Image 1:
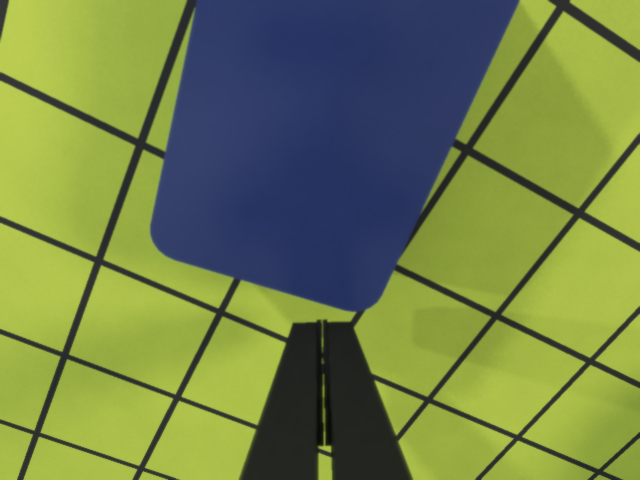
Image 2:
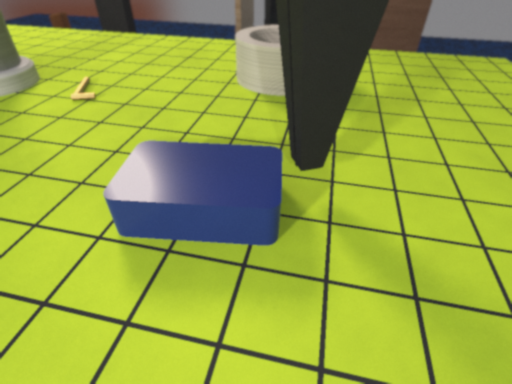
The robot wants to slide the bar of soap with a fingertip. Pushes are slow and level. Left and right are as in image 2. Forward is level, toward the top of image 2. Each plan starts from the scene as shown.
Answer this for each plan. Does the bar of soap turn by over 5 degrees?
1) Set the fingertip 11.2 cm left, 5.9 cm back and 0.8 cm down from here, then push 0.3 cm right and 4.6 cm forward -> Yes
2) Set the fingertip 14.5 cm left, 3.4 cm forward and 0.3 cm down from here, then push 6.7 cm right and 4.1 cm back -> No
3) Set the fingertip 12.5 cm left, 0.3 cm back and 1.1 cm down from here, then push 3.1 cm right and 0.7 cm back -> No
